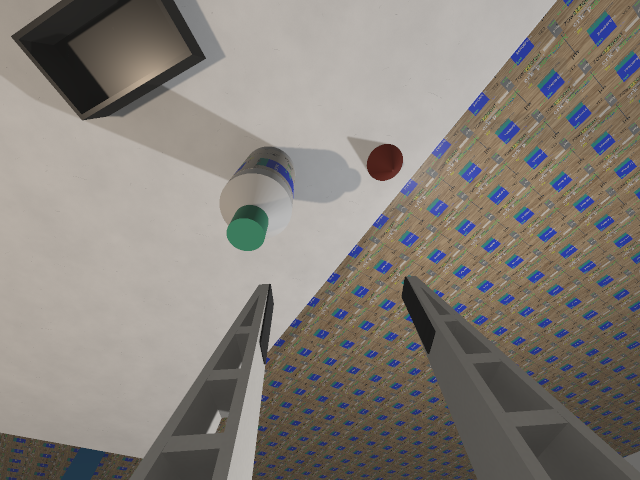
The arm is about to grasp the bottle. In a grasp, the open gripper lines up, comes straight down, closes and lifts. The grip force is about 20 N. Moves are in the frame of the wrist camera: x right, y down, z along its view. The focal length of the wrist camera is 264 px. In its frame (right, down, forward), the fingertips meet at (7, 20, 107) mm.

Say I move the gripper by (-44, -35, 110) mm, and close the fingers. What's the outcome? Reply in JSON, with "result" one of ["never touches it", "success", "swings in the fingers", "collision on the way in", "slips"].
{"result": "collision on the way in"}

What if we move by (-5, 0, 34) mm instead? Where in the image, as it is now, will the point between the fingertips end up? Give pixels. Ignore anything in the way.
(323, 278)

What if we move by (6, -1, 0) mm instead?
(352, 287)
